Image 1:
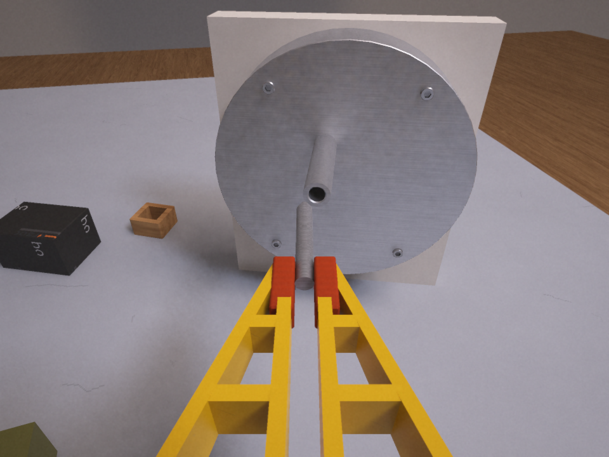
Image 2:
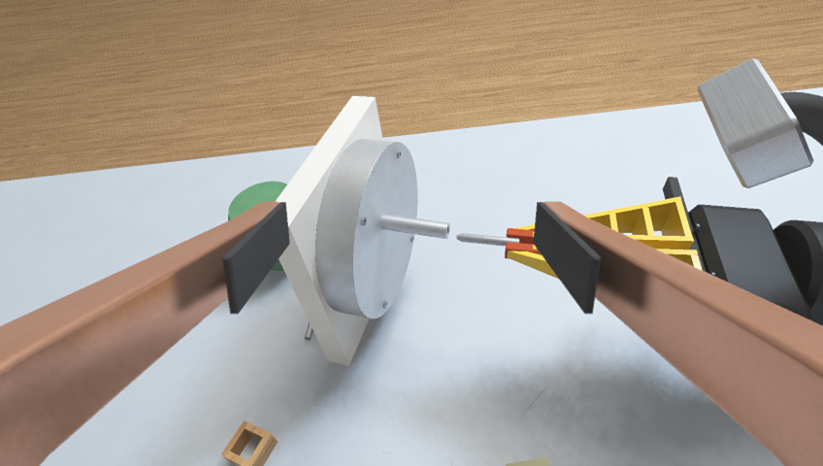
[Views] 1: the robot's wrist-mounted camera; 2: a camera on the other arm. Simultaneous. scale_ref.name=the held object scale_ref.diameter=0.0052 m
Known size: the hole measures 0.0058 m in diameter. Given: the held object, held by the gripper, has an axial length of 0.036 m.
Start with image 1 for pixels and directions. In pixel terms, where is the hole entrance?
(316, 195)
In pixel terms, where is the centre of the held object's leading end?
(304, 204)
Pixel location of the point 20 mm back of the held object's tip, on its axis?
(304, 243)
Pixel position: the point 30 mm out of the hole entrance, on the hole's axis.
(307, 249)
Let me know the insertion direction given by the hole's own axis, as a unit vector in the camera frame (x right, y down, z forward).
[0.11, -0.59, 0.80]
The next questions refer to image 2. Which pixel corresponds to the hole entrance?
(447, 231)
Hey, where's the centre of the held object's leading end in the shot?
(456, 236)
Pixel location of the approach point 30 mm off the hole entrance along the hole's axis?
(498, 238)
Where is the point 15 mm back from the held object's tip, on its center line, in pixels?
(482, 239)
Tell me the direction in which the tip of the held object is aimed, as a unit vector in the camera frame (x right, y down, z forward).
[-0.98, -0.10, 0.17]
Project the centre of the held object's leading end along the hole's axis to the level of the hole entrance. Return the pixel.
(446, 235)
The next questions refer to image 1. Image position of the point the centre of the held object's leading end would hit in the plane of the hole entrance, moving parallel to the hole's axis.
(306, 194)
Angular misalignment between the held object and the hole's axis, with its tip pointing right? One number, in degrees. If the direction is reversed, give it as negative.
-7
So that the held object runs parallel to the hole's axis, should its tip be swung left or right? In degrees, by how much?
7 deg right
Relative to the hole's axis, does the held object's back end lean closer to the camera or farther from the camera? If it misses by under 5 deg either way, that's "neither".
neither
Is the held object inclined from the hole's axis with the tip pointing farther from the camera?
no
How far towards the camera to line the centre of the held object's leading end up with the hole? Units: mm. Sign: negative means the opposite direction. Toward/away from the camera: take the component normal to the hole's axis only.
0.6
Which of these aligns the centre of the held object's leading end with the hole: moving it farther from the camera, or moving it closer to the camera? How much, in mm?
0.6 mm closer
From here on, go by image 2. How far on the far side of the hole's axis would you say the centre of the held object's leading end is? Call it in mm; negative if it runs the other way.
-2.4
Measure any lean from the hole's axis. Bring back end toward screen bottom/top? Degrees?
Toward screen bottom, 3°
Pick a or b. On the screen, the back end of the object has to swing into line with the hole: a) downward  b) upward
a
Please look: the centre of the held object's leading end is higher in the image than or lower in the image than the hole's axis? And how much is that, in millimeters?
2.7 mm lower
